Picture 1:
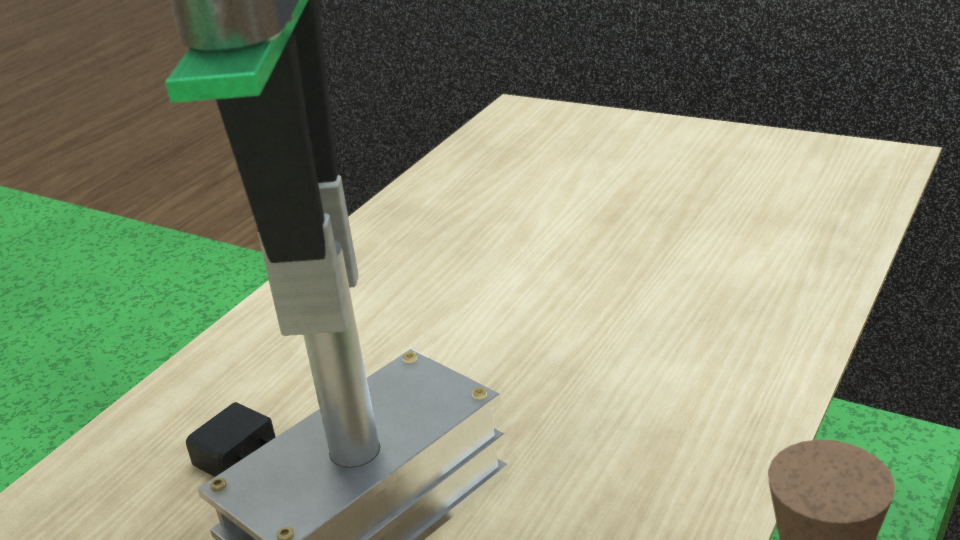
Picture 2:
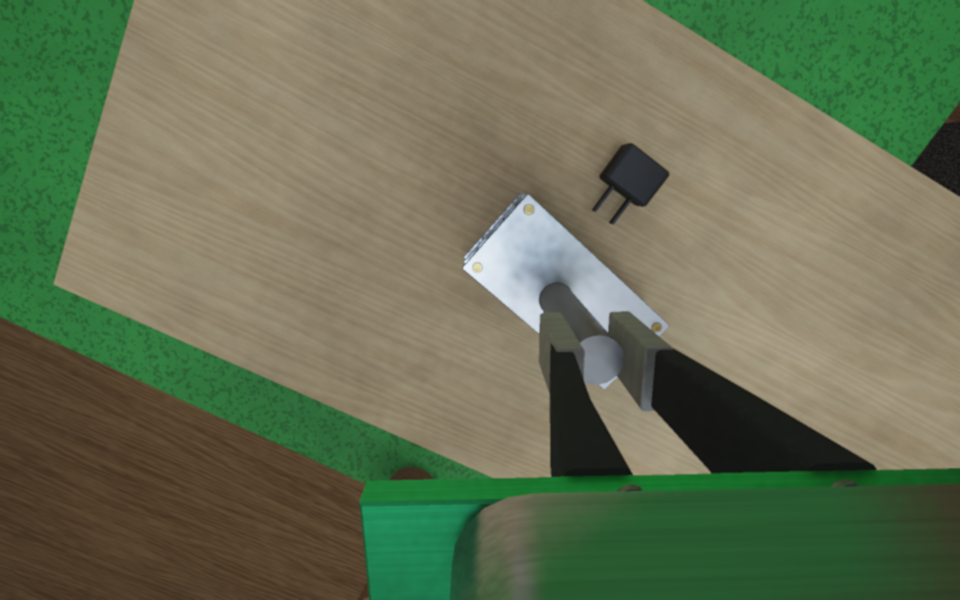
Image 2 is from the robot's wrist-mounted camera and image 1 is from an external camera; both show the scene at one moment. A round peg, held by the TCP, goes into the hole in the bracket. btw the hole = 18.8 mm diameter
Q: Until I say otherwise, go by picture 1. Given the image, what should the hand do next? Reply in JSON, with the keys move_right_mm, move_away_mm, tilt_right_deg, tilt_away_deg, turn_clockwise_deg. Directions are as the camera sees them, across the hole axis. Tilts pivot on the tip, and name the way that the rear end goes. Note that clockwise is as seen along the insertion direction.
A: {"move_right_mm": 0.0, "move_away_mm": 0.0, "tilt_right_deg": 0, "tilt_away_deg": 0, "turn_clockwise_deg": 0}
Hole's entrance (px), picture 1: (354, 450)
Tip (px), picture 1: (354, 449)
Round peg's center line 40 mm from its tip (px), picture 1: (336, 361)
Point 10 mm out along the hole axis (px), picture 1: (350, 428)
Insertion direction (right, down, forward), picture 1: [0.10, 0.85, 0.52]
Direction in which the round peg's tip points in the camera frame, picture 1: [0.10, 0.85, 0.52]
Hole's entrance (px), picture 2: (556, 299)
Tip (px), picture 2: (556, 299)
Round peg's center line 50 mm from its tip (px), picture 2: (576, 329)
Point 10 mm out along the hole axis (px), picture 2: (559, 304)
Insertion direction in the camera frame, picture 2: [-0.01, -0.25, 0.97]
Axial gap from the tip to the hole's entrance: 0 mm
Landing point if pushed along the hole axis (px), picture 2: (556, 299)
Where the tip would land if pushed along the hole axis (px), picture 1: (354, 450)

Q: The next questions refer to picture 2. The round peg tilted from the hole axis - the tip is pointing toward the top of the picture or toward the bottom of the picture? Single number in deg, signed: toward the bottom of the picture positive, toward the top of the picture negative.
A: 0

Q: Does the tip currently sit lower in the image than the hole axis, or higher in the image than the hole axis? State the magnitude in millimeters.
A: 0 mm
